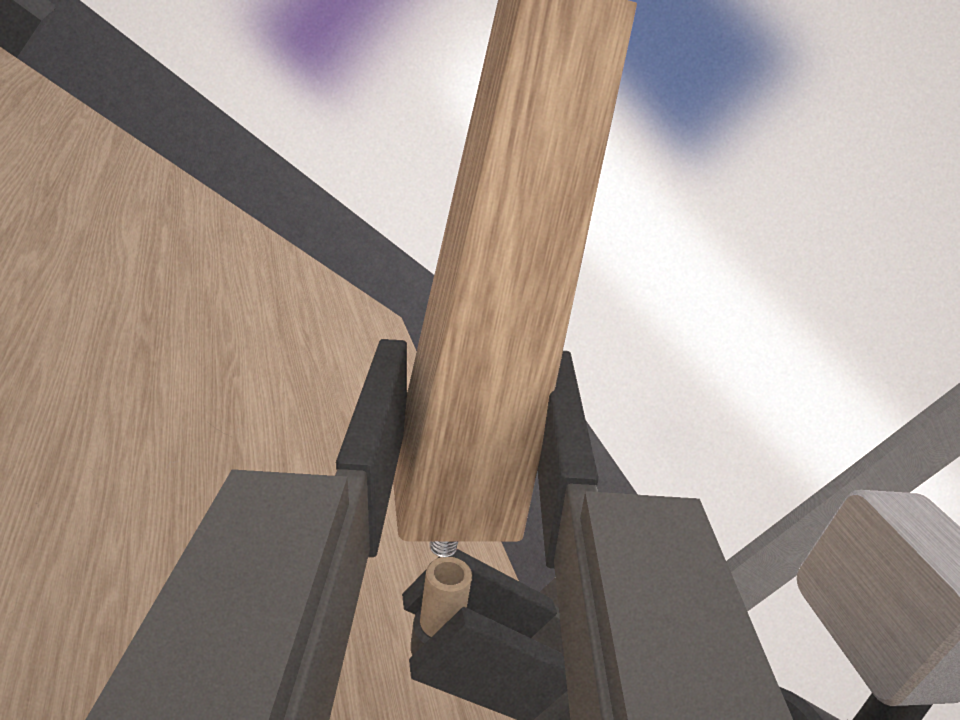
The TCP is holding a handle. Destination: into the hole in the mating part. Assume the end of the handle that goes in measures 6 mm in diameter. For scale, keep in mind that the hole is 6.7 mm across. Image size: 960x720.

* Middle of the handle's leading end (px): (442, 547)

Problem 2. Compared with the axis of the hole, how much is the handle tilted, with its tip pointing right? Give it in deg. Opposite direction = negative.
-3.5

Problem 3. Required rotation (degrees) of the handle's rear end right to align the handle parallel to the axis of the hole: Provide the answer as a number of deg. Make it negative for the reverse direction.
-3.5
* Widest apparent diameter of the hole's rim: 31 px
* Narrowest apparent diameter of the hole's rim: 23 px
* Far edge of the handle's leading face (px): (444, 537)
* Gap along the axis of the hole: 7 mm
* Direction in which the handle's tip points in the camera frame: [-0.19, 0.87, 0.46]
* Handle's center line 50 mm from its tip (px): (489, 336)

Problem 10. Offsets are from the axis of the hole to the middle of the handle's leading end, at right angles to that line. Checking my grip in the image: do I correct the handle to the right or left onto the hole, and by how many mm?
Right, 2 mm

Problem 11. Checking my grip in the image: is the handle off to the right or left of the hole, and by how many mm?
Left, 2 mm
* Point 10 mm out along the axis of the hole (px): (454, 536)

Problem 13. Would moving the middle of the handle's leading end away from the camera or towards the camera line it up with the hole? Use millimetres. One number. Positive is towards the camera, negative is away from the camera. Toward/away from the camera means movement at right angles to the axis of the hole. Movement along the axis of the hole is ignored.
-1

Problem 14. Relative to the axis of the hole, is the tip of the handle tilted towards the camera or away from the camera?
Away

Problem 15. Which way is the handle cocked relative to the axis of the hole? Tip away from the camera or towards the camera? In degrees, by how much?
Away, 2.3 deg
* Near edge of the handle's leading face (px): (441, 557)
